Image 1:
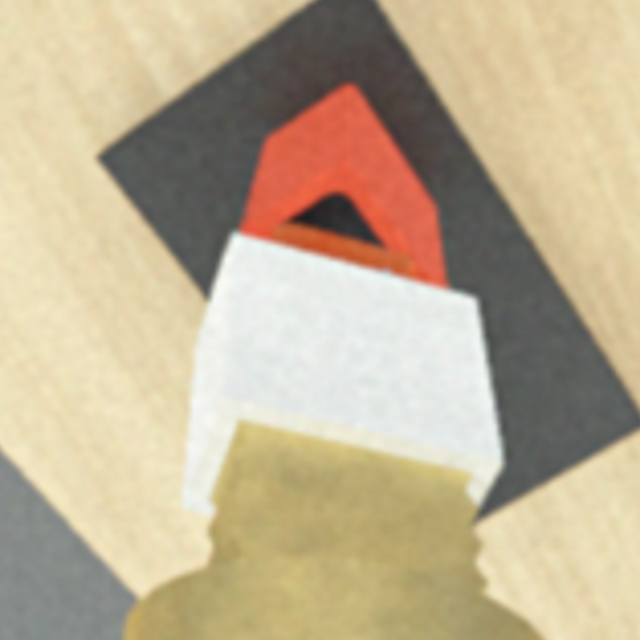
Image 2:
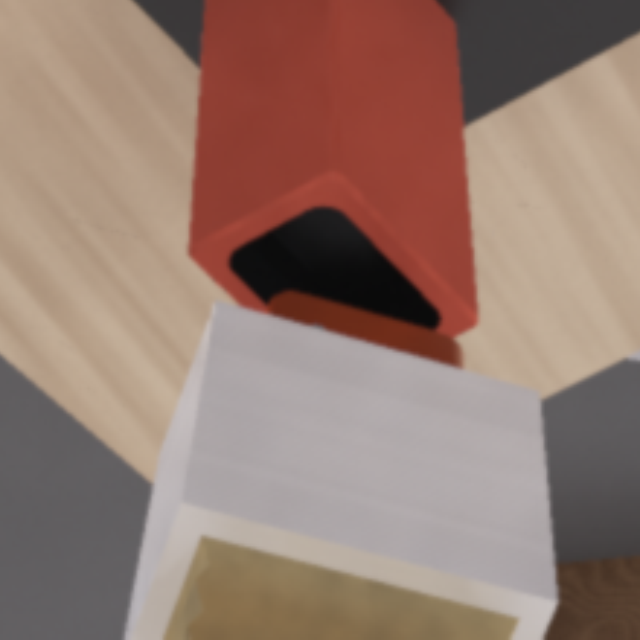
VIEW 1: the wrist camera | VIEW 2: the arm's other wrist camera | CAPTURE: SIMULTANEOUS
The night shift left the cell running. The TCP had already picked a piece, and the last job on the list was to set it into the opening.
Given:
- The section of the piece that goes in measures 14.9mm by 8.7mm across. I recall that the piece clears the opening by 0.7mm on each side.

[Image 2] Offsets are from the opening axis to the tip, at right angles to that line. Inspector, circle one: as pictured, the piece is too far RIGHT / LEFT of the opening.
Right
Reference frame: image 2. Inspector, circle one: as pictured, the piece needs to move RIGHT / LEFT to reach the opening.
Left
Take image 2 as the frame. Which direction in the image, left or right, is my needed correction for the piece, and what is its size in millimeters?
Left, 1.2 mm
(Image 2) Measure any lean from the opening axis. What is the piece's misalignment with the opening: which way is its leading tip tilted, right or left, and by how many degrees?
Right, 2 degrees
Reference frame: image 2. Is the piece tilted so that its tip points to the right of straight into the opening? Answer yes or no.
yes
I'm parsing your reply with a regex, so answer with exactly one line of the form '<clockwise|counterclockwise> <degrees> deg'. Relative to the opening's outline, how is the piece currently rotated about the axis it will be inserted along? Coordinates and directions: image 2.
counterclockwise 37 deg
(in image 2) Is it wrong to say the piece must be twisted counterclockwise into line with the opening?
Yes
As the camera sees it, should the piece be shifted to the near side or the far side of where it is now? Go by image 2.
the near side
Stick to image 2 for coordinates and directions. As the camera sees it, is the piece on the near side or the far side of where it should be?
the far side
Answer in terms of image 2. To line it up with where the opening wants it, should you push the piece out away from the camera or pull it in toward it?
Pull in
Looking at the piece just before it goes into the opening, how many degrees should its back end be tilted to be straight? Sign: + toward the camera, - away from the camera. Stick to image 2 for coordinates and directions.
-15°
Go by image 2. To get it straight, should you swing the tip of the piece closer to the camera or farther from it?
closer
